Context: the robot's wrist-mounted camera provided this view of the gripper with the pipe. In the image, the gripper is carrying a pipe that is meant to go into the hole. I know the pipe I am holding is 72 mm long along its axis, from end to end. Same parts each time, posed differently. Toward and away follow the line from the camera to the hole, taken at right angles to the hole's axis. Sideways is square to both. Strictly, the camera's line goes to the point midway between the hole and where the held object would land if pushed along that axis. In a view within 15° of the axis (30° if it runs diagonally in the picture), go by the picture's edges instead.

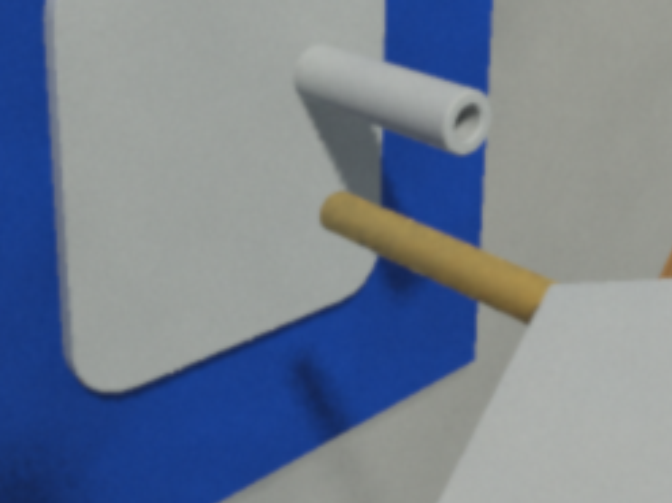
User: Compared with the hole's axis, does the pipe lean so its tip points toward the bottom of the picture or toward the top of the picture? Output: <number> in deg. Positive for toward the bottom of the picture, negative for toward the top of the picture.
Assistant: 0
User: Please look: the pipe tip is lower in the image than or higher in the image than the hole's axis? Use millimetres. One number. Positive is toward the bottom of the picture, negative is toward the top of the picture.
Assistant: 21
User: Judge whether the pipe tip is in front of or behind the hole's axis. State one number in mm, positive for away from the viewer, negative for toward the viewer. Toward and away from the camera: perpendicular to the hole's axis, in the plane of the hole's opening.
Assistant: -25
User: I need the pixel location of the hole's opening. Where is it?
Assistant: (469, 123)
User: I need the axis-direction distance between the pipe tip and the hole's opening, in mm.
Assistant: 4

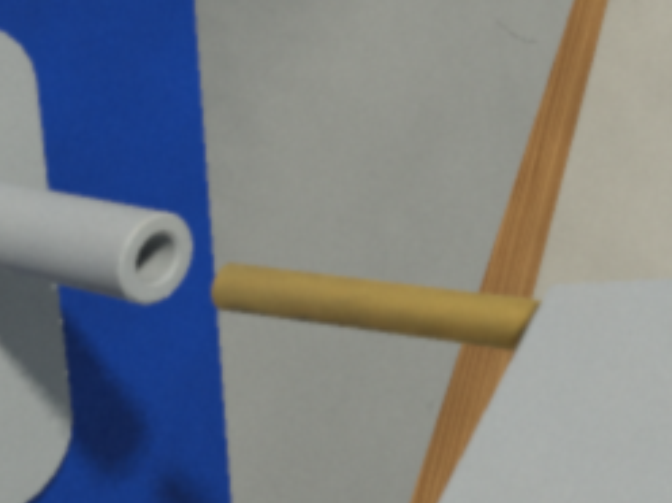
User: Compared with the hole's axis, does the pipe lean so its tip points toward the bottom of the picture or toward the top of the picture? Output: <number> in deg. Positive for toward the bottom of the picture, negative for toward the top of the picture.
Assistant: 4
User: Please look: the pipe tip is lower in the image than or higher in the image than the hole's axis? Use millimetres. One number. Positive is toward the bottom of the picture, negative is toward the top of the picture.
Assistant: 2
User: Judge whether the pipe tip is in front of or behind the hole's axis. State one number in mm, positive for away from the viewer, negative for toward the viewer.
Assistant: 5
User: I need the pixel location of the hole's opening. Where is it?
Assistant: (158, 258)
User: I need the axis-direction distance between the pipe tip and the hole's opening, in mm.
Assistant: 8

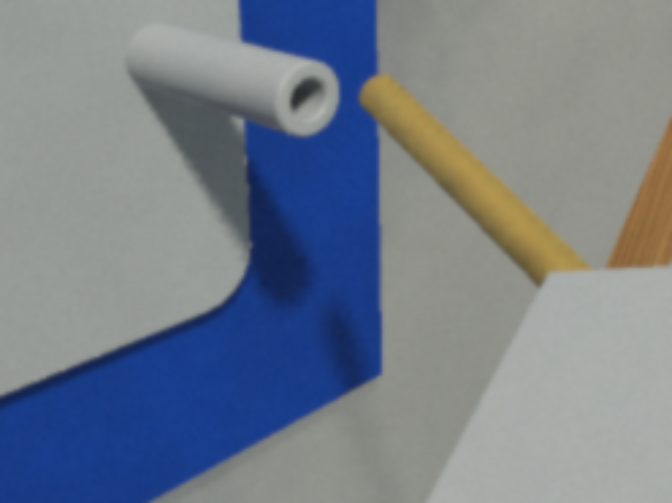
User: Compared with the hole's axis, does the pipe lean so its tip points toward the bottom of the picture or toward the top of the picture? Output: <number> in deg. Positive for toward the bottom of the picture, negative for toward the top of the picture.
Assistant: -21
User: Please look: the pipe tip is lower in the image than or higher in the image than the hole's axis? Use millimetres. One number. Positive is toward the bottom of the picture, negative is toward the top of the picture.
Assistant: -4
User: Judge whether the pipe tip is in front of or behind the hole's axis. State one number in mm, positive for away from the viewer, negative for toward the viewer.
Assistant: 2
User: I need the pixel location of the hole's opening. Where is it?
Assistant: (310, 99)
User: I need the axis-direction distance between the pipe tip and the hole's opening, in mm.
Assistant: 12

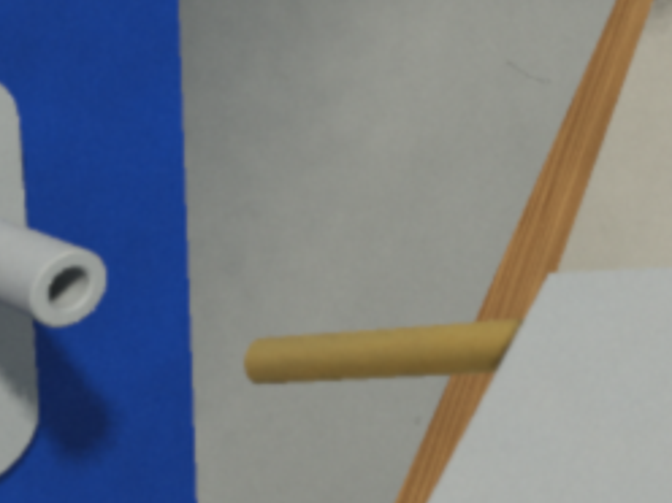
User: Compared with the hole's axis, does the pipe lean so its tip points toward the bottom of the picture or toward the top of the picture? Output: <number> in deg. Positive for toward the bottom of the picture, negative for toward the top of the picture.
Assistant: 18
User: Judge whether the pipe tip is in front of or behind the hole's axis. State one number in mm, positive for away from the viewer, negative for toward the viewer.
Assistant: 3
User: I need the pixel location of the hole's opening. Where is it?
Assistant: (70, 288)
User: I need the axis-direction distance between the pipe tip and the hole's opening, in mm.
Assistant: 40
